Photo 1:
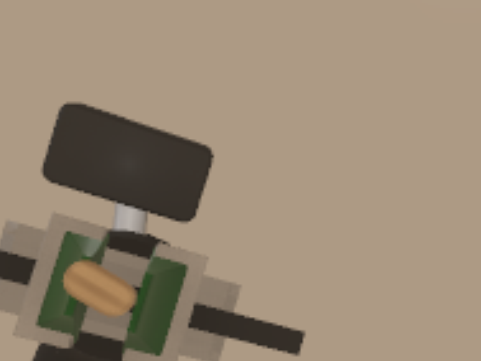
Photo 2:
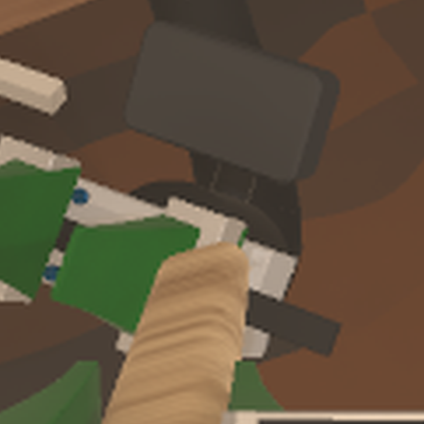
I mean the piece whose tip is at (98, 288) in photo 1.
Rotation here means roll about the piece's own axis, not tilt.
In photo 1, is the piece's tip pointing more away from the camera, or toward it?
toward
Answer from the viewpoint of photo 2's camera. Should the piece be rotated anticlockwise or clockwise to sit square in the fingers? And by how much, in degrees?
clockwise, 17 degrees
